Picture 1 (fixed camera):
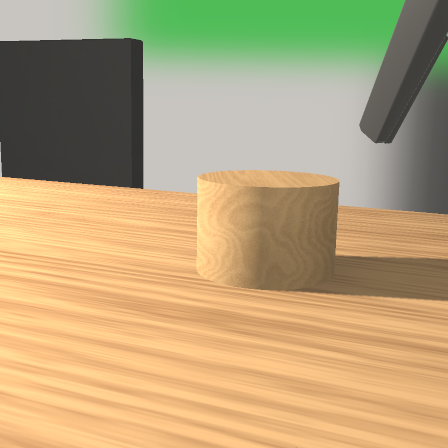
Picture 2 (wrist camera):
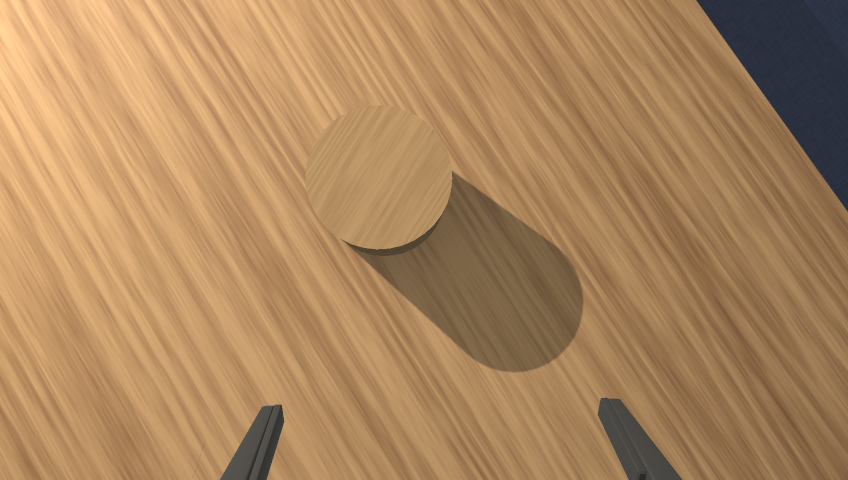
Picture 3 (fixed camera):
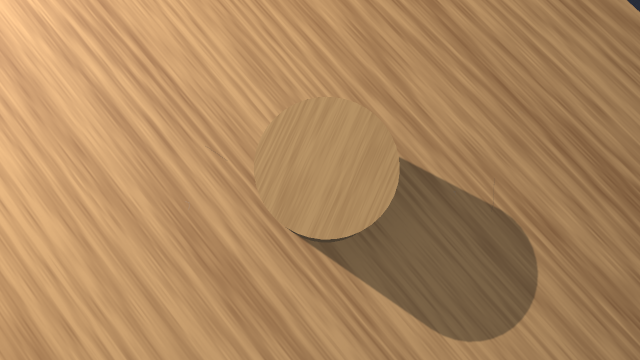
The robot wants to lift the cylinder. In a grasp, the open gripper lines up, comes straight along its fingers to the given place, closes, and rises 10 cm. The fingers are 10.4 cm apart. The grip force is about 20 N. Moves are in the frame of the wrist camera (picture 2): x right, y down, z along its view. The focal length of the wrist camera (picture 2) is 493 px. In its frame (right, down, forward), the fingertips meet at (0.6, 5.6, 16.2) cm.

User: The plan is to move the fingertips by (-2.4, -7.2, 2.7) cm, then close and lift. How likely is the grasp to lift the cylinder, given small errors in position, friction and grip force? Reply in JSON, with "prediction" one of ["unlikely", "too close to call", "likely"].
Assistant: {"prediction": "unlikely"}

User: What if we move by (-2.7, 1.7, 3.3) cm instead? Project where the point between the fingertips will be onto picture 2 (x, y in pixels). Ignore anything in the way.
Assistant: (370, 423)

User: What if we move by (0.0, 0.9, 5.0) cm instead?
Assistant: (438, 389)

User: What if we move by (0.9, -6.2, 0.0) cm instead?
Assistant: (468, 219)
